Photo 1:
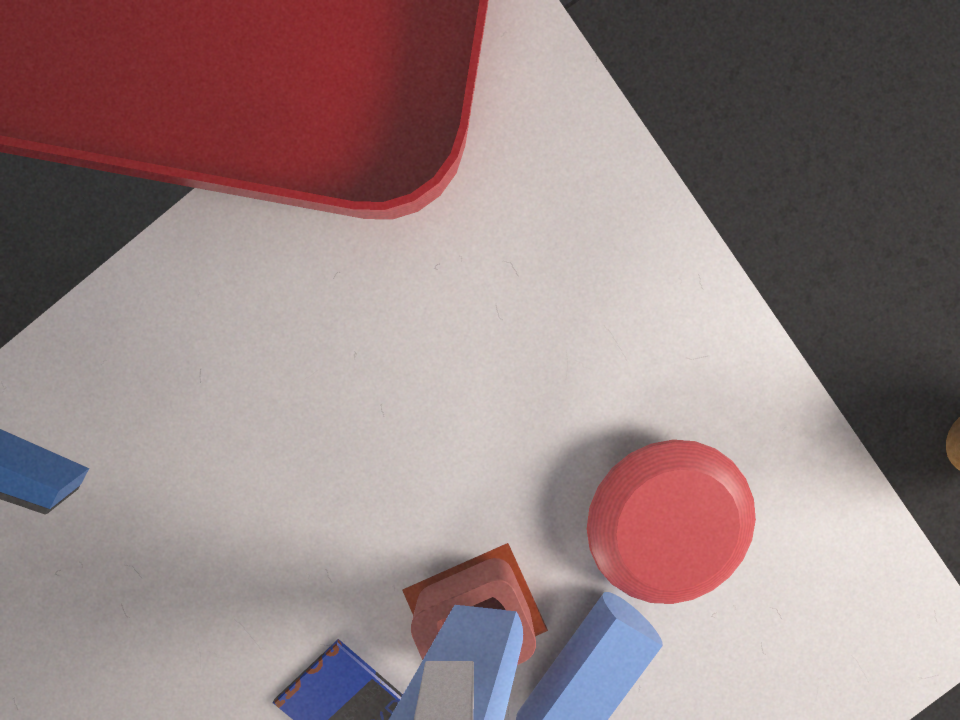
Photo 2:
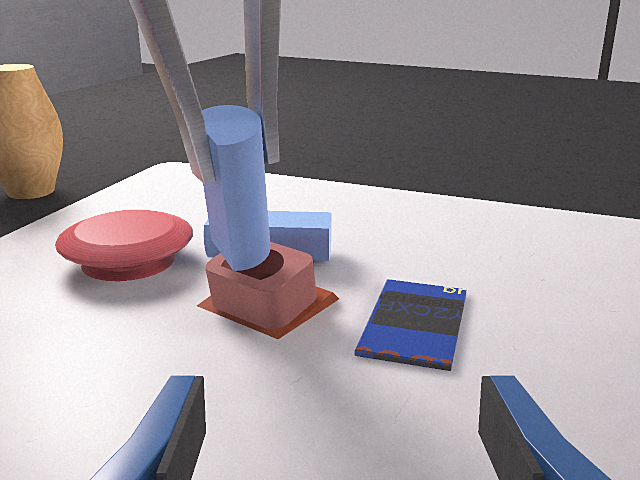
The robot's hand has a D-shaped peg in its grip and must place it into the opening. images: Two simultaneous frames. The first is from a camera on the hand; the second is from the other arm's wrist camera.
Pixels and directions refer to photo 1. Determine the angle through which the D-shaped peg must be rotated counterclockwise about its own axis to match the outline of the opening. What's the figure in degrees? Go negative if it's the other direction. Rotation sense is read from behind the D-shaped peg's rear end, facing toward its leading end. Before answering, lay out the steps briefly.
Across its leading end, its midline runs from (448, 625) to (523, 634)
Matched to the opening, that would run from (451, 641) to (519, 618)
So it's rolled about 24° clockwise
Final answer: 24
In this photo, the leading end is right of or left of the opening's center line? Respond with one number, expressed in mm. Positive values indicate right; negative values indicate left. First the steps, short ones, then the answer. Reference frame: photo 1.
Leading end at (485, 630), opening at (473, 628)
Gap along the axis ≈ 7.2 mm
Pushed straight in, it lands at (484, 619)
Its miss has a component of 11.0 px right
Scale that way ≈ 2.74 px/mm
Offset = 11.0 / 2.74 = 4.0 mm
Final answer: 4.0
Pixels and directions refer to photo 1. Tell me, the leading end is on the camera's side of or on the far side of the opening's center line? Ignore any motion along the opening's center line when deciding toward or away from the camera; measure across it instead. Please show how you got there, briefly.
Photo 1: leading end at (485, 630), opening at (473, 628)
Photo 2: leading end at (238, 248), opening at (252, 264)
Let g be the gap along the axis, d the offset away from photo 1's camera, and s the offset to the right in photo 1
s ≈ 4.0 mm
In photo 1 it looks 0.5 mm out along the axis: 0.48 g + 0.87 d - 0.02 s = 0.5
In photo 2 it looks 7.5 mm out along the axis: 0.86 g + 0.18 d + 0.49 s = 7.5
Solving: g = 7.1 mm, d = -3.3 mm
Final answer: camera's side
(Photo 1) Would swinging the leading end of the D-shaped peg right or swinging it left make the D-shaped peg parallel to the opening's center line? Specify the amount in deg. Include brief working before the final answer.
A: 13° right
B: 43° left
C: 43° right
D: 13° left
Leading end at (485, 630)
10 mm back along its center line: (478, 645)
If it were straight, that would be at (485, 647)
The difference has a component of 6.6 px left
At about 3.03 px/mm, that's 6.6 / 3.03 = 2.2 mm
Its rear end leans asin(2.2 / 10) = 13° that way, so its leading end points right
Final answer: D
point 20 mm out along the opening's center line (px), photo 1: (473, 663)
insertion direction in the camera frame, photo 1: [-0.01, 0.01, 1.00]
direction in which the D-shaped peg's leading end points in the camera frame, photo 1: [0.21, 0.04, 0.98]
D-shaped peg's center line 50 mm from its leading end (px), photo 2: (227, 149)
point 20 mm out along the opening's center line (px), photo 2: (245, 222)
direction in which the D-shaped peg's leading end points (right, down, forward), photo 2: [0.01, 0.74, 0.67]
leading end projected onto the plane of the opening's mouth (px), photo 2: (241, 262)
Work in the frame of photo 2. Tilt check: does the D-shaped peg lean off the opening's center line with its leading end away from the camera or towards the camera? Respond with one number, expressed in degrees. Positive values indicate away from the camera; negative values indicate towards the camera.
12
